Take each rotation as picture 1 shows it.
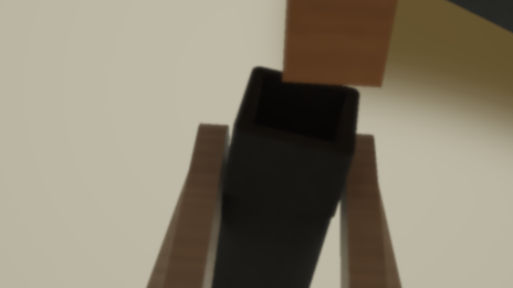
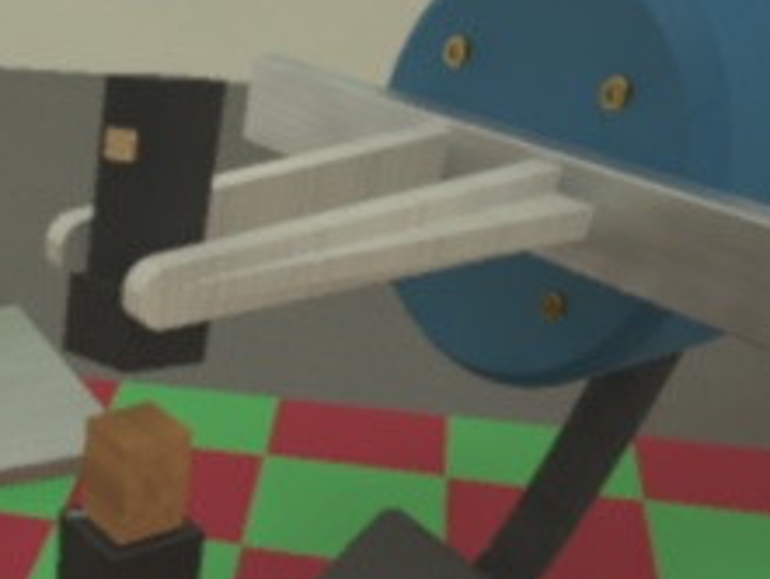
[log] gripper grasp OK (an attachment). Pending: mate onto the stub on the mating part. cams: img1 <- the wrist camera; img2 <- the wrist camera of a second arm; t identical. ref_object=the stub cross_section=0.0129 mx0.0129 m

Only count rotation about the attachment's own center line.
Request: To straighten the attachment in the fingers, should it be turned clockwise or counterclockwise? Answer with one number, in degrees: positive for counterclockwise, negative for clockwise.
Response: 6

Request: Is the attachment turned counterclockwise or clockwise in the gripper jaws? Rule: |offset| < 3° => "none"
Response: clockwise
